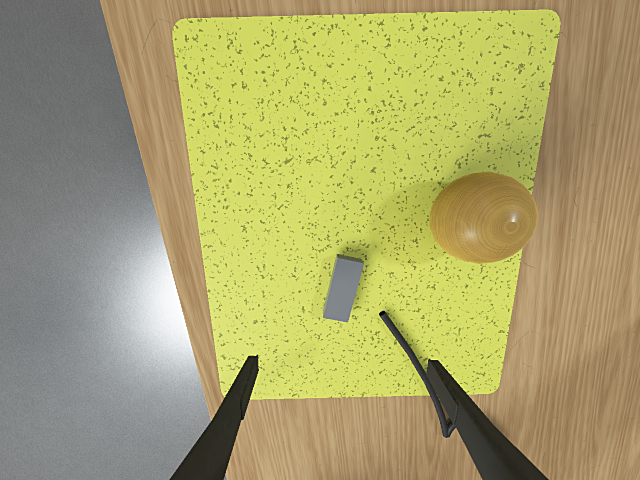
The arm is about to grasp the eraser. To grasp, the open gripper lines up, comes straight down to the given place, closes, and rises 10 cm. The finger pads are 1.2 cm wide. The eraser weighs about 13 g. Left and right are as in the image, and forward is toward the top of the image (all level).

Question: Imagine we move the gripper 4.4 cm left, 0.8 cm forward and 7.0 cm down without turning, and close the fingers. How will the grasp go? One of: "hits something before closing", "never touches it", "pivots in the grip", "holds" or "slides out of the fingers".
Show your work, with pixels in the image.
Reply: Open fingertips: (226, 300) and (347, 303)
Their height above the table: 0.7 cm
Way in: a finger hits the eraser at (349, 300).
Answer: hits something before closing
